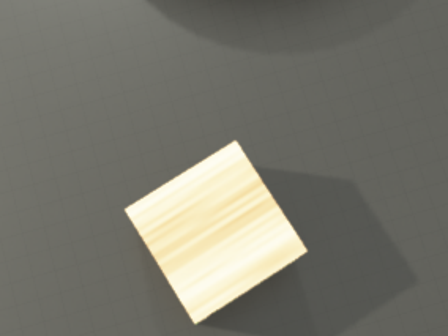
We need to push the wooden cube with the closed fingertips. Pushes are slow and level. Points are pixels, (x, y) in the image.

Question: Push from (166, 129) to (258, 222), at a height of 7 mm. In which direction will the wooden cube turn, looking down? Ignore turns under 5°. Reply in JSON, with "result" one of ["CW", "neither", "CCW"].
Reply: {"result": "CW"}
